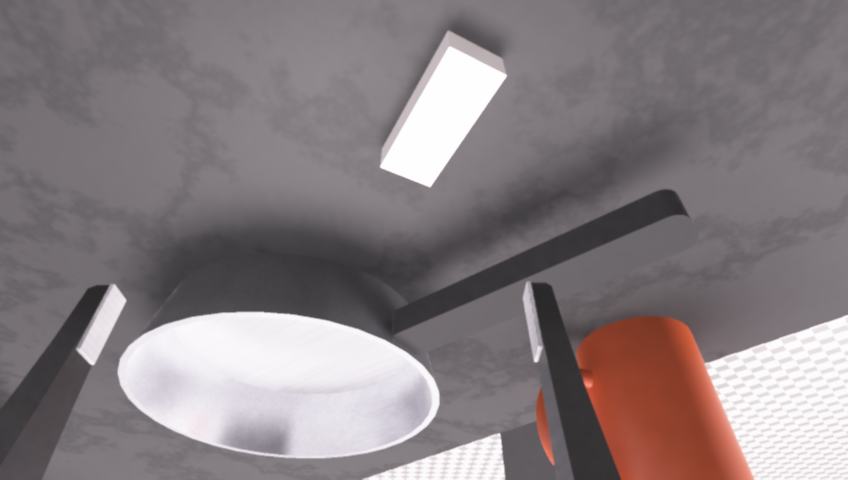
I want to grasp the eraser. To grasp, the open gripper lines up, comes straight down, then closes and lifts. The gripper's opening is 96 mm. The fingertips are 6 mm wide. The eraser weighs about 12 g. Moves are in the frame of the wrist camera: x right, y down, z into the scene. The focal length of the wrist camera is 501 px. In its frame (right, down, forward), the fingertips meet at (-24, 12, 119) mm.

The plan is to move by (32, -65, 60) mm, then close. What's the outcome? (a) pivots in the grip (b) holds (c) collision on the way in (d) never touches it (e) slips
b

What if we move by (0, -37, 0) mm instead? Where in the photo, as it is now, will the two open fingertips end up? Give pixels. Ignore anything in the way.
(120, 137) and (524, 135)

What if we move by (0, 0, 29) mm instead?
(180, 281) and (504, 279)

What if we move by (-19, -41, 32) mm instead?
(123, 143) and (441, 141)

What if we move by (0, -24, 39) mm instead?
(195, 201) and (500, 199)
